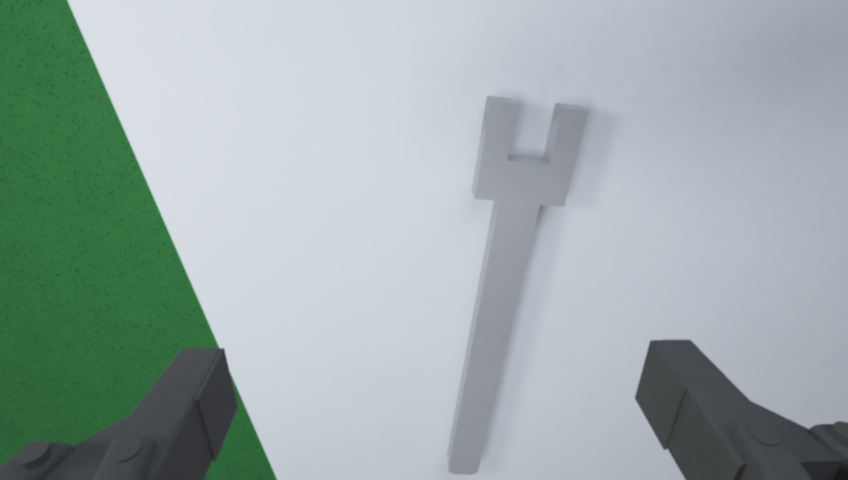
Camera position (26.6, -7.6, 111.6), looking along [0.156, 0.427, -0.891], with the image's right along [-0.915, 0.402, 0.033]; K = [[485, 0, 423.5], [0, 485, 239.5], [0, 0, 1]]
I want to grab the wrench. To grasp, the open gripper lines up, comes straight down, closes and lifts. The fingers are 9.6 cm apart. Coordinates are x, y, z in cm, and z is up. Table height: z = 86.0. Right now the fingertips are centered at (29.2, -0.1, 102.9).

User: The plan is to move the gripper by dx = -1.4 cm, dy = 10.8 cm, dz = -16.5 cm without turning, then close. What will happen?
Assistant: It's held firmly, and lifts cleanly.
